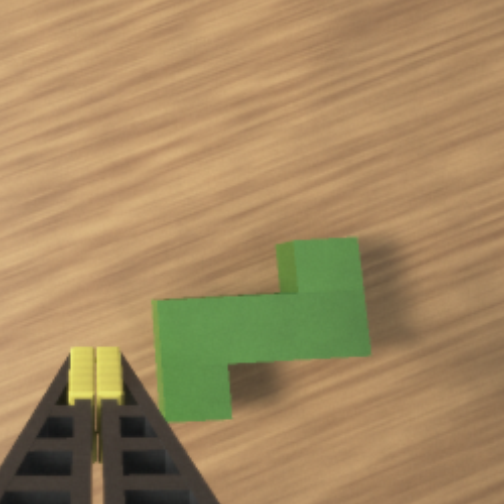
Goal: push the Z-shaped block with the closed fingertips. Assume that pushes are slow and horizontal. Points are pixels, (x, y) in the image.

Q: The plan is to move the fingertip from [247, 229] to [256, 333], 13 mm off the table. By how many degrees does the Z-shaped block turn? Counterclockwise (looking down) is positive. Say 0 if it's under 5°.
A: 0

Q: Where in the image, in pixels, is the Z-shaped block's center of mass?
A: [255, 326]

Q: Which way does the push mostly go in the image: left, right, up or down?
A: down
